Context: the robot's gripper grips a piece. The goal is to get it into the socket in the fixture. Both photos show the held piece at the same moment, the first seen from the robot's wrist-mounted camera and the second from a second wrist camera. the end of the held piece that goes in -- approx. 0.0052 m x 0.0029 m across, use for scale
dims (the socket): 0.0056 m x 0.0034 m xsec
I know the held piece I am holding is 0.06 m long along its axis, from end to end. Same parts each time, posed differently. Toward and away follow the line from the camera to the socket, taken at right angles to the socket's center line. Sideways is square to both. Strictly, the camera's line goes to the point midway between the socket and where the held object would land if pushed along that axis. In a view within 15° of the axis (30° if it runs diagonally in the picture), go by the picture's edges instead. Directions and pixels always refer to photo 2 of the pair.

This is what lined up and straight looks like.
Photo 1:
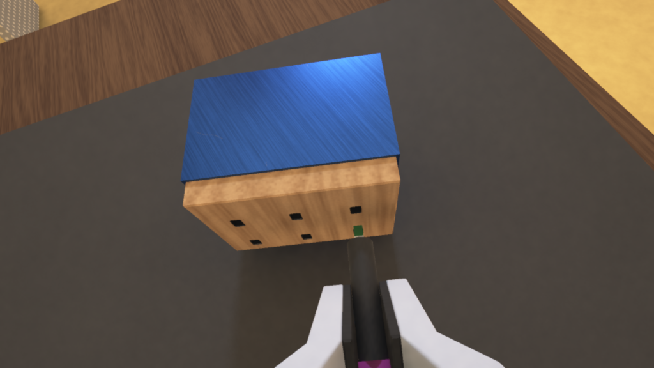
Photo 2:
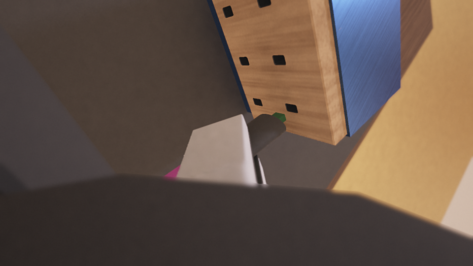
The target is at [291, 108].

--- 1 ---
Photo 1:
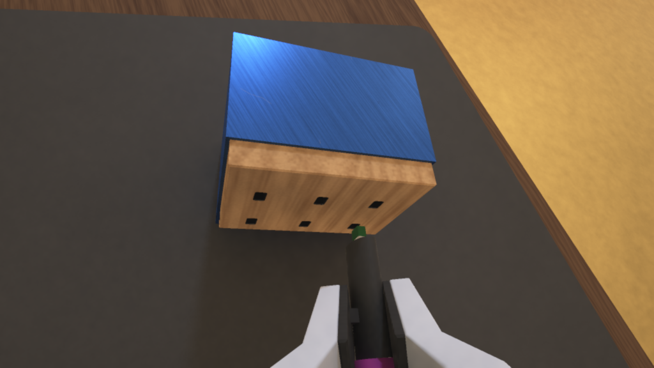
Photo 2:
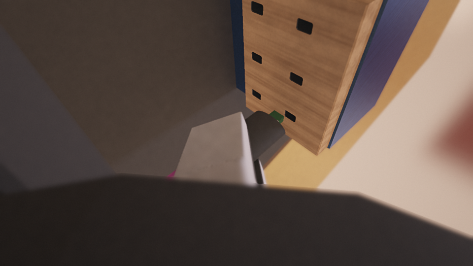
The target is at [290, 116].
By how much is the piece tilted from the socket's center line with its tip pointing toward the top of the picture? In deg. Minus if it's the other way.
1.6
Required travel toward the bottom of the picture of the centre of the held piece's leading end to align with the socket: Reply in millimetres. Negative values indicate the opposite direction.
3
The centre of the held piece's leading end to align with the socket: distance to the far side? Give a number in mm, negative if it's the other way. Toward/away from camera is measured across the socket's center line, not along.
8
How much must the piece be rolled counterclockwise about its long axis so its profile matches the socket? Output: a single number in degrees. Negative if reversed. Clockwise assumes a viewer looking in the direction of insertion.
1.6
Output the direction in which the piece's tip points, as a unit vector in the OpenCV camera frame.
[0.71, -0.54, 0.44]
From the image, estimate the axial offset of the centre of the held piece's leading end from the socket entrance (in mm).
10 mm

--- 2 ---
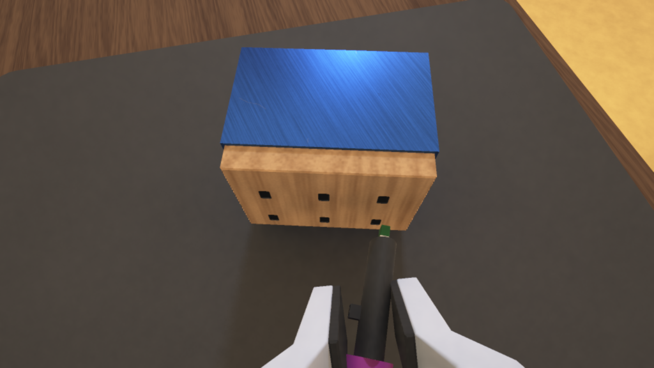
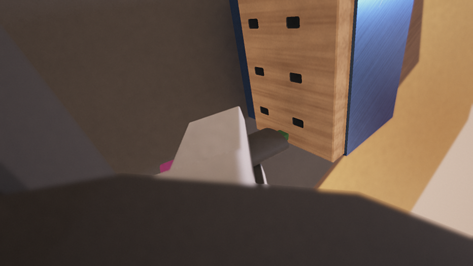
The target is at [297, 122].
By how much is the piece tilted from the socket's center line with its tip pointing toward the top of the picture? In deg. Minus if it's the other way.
-6.3
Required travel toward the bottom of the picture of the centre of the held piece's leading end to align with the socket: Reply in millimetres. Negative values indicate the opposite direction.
-1
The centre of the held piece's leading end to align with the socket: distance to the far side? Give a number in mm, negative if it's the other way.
1
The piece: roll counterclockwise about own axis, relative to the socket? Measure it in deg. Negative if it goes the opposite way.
-1.5
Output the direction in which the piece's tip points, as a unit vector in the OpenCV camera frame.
[0.80, -0.31, 0.52]
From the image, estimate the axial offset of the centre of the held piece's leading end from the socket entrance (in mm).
11 mm

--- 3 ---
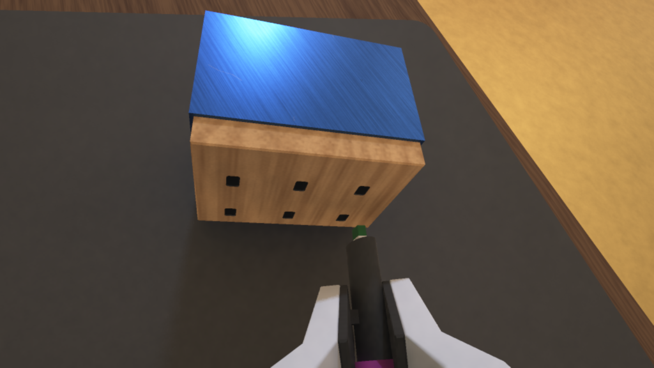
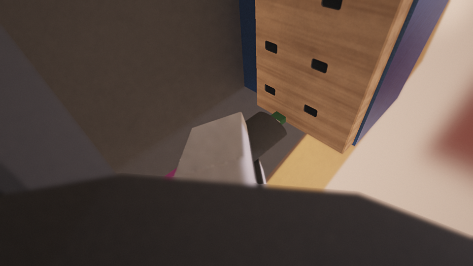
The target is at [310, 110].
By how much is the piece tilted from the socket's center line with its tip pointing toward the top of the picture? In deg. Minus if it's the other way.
-1.6
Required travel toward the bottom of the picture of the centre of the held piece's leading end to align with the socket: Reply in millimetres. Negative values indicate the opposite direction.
6
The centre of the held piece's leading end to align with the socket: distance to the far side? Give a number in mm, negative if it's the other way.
-3
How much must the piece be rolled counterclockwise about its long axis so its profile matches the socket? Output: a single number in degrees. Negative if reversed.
1.3
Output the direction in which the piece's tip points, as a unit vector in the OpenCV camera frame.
[0.74, -0.53, 0.40]
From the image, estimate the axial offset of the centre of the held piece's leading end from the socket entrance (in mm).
10 mm
